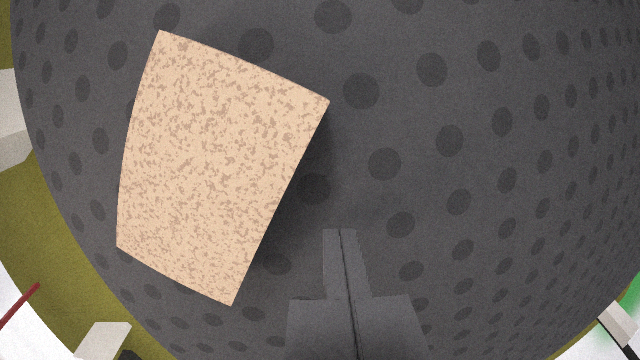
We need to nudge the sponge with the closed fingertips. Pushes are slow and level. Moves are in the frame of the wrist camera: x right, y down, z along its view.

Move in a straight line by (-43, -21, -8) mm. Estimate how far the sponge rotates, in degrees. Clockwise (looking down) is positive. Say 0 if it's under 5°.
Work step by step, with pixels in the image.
The push goes from (338, 238) to (241, 194).
In the image, it goes mostly left.
The center of mass is at (202, 178).
The push's line passes through the center of mass.
Pushing left, through the center of mass, slides it with almost no turn.
Answer: 0
